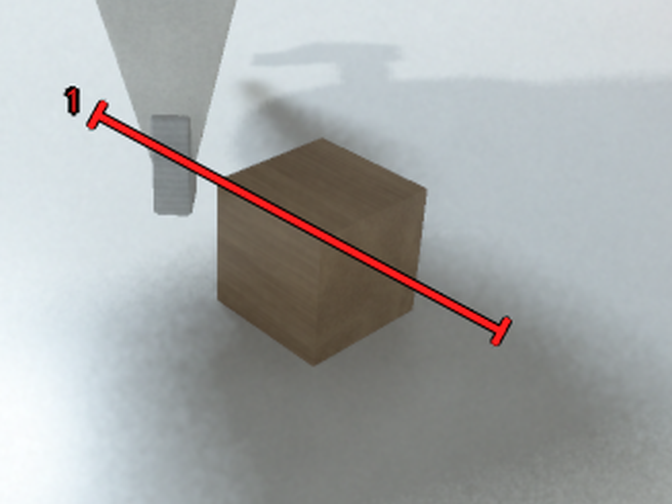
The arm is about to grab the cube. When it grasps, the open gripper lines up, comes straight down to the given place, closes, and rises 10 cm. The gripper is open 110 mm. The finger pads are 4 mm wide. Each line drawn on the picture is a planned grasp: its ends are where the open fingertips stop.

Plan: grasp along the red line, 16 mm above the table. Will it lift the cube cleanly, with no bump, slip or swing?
Yes.
